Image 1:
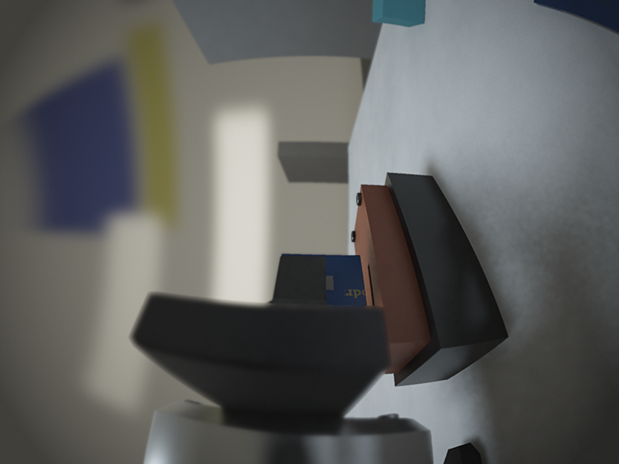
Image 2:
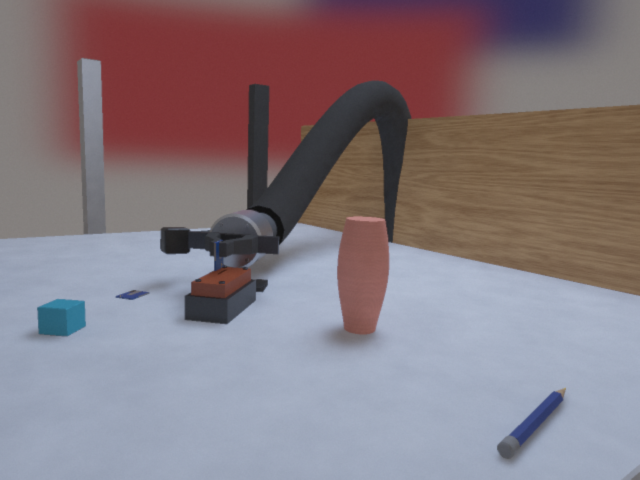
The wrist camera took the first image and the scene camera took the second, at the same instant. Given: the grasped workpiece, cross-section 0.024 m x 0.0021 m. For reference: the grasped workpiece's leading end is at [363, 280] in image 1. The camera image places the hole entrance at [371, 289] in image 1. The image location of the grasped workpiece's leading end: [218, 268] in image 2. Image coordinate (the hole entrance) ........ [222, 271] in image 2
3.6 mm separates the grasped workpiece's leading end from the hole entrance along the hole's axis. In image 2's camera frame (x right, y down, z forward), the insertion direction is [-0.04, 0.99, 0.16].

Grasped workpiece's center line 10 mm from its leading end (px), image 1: [336, 279]
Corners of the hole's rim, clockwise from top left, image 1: [368, 262], [375, 315], [374, 319], [367, 266]
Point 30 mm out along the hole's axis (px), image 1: [293, 288]
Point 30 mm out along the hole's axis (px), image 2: [222, 246]
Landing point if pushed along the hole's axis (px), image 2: [218, 272]
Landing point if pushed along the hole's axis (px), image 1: [372, 280]
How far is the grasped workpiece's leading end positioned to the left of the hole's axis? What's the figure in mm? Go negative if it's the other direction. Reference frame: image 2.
3.8
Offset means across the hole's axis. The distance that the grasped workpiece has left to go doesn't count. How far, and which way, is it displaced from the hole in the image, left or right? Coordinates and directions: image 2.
3.8 mm left
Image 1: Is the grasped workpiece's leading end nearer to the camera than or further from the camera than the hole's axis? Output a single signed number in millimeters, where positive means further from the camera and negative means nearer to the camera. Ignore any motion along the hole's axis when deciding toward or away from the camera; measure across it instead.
-1.6
